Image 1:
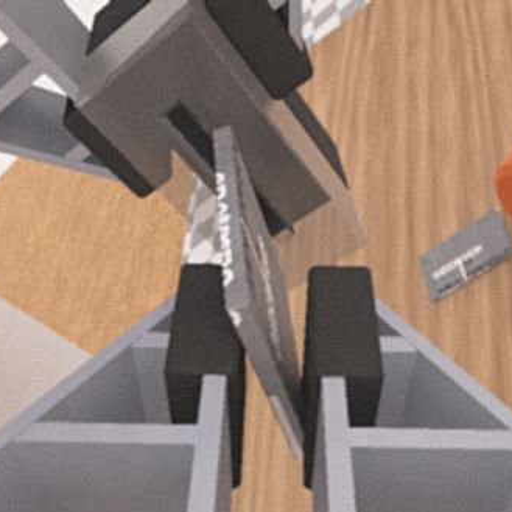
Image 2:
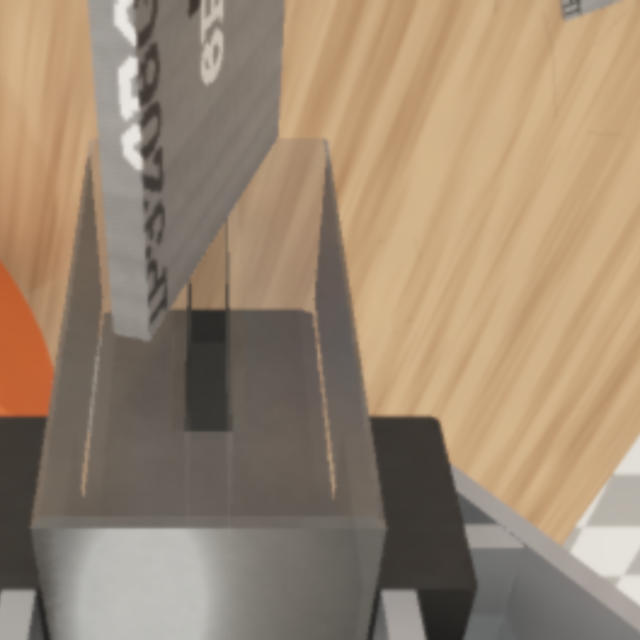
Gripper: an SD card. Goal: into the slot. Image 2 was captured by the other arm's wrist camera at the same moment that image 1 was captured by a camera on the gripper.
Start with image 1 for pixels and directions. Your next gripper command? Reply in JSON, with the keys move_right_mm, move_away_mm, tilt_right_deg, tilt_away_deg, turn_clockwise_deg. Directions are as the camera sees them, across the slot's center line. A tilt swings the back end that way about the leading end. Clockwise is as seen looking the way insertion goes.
{"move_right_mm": -1.7, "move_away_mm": -2.4, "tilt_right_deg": 0, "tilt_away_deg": 0, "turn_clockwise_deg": -19}
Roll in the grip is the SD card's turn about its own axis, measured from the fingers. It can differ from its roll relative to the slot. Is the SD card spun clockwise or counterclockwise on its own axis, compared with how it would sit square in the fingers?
Counterclockwise
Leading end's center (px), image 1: (251, 209)
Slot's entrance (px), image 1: (235, 184)
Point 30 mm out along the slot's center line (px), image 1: (253, 345)
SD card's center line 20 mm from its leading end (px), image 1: (265, 312)
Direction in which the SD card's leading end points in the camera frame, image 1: [-0.10, -0.72, 0.68]
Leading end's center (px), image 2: (205, 227)
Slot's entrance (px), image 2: (208, 290)
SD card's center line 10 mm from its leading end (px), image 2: (204, 58)
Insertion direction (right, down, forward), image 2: [0.00, 0.66, 0.75]
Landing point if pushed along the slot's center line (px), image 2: (205, 263)
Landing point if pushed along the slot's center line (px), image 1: (250, 198)
